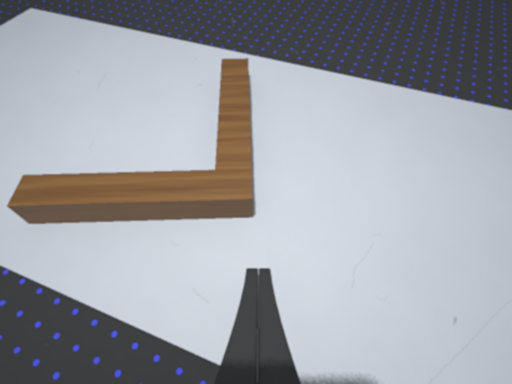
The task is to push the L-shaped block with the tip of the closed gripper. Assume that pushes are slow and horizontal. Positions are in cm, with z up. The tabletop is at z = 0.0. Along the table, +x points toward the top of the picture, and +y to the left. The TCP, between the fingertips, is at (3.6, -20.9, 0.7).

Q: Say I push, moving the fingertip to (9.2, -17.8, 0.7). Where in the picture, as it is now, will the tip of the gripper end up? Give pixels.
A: (206, 183)

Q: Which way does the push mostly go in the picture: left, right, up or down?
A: up

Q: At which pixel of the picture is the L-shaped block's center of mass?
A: (188, 155)

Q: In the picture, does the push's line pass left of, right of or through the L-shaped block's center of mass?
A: Through it

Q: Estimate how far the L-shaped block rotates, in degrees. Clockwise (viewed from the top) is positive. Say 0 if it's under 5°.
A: 0
